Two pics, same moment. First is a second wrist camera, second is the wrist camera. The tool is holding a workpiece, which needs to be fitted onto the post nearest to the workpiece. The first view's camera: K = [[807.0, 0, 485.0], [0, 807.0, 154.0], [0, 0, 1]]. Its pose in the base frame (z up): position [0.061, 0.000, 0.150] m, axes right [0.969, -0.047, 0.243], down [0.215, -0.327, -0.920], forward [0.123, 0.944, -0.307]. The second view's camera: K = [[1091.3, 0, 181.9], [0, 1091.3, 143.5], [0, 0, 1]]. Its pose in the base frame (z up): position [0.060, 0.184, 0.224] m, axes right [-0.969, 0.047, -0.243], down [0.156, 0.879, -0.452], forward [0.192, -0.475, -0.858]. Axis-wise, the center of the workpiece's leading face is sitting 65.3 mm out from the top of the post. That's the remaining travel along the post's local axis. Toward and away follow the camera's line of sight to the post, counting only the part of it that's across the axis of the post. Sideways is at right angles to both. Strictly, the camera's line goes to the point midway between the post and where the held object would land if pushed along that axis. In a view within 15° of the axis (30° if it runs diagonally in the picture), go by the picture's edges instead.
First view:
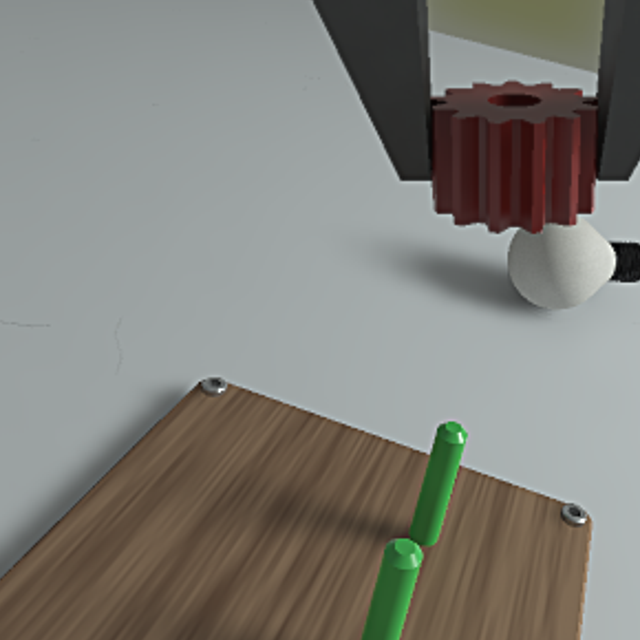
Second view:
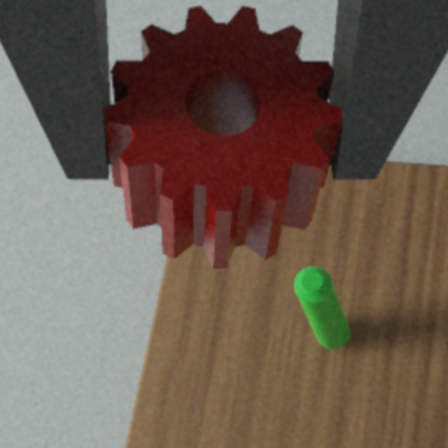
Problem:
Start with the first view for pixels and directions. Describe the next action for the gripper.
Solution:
Tilt the workpiece's rear end 14° right, pivoting on its lower end. Move the workpiece 1.9 mm left and 9.0 mm towards the camera. Then slide it straight on.
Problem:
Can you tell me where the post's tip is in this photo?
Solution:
[405, 546]
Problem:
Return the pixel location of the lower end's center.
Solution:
[513, 201]
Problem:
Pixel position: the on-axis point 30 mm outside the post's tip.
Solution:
[443, 407]
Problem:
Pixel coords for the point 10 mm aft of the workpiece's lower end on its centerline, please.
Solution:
[513, 142]
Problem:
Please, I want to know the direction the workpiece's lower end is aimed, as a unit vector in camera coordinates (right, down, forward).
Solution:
[0.00, 0.95, 0.31]
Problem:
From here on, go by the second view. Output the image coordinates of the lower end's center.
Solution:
[218, 169]
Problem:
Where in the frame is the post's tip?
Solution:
[312, 281]
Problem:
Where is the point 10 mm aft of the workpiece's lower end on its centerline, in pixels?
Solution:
[221, 131]
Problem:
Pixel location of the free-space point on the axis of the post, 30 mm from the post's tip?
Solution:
[284, 215]
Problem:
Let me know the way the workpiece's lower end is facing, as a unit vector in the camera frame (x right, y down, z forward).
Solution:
[0.00, 0.46, 0.89]
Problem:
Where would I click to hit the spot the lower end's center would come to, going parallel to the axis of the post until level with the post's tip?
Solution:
[297, 328]
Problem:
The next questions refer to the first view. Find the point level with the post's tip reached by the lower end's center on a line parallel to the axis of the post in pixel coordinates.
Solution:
[425, 514]
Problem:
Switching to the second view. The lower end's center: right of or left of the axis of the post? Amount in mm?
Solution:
5.8 mm left
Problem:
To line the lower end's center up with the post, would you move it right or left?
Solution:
Right
